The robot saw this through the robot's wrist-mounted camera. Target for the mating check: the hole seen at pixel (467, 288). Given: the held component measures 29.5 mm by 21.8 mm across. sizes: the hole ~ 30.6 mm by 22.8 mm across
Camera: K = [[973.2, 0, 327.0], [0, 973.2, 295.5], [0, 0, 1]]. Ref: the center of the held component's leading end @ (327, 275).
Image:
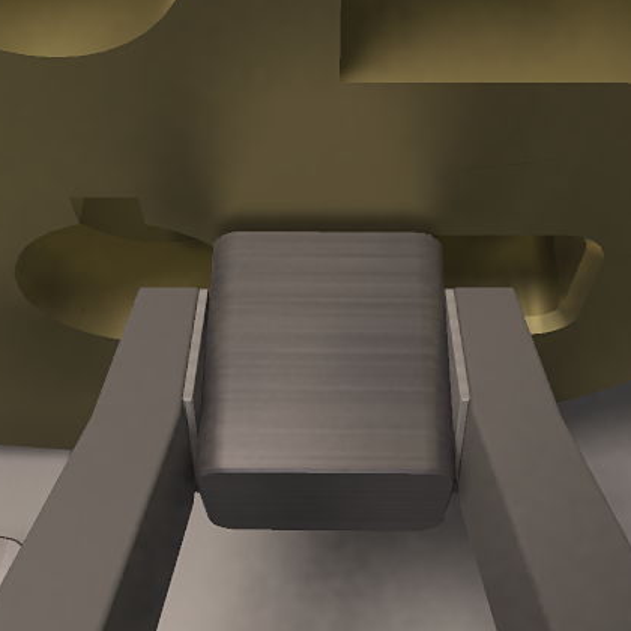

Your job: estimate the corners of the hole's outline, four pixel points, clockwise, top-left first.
(361, 243), (595, 244), (559, 327), (357, 327)
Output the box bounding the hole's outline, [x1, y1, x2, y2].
[357, 243, 595, 327]
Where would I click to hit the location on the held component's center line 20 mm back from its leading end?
(326, 411)
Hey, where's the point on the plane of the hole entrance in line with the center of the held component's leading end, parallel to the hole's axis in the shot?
(327, 267)
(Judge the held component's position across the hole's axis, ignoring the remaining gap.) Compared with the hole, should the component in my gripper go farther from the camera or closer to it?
It should go farther from the camera.
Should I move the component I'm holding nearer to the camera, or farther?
I should move it farther.
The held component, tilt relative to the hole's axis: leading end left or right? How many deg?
0.3° right
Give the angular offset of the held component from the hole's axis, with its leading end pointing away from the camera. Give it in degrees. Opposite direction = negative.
-0.2
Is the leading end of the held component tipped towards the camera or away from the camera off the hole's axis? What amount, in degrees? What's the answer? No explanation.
0.2° towards
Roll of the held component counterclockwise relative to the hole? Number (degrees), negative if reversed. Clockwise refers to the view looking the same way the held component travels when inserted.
0.0
